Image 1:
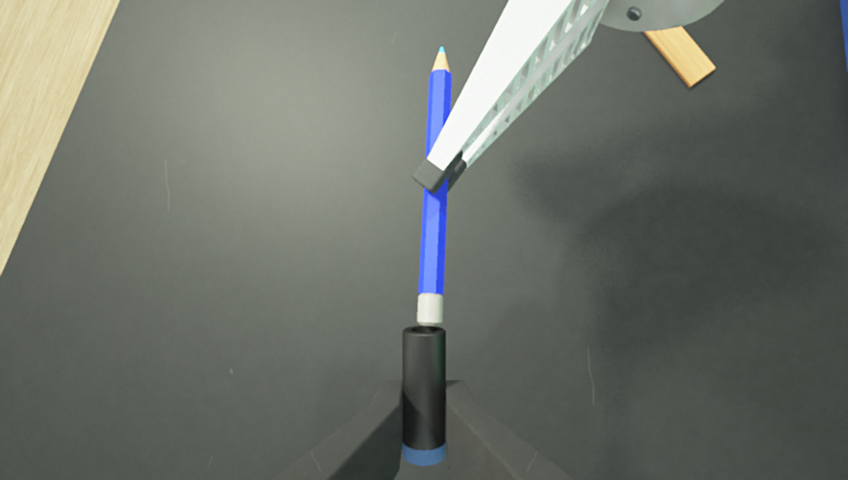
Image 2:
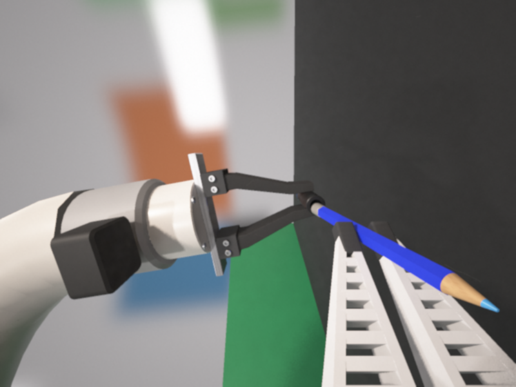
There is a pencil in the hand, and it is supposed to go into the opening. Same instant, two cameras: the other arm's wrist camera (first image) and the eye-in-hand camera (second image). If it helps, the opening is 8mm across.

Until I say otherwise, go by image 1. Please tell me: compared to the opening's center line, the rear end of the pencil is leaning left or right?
Right
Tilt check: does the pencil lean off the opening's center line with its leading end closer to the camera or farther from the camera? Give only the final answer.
Closer
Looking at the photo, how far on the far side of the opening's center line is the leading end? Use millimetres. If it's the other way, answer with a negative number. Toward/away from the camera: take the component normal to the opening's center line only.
-0.5
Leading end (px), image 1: (429, 325)
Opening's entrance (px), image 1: (424, 329)
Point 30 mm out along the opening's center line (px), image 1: (424, 229)
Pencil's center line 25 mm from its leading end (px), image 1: (433, 243)
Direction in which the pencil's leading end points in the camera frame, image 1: [-0.05, 0.98, -0.20]
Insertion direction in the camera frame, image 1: [0.00, 1.00, -0.02]
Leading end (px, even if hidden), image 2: (315, 208)
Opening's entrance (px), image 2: (315, 205)
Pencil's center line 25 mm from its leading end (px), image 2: (336, 219)
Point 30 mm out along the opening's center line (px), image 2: (331, 218)
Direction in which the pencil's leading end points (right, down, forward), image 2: [-0.19, -0.19, 0.96]
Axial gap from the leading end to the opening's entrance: 1.4 mm
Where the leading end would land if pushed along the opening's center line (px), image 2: (315, 207)
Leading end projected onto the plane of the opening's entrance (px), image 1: (429, 330)
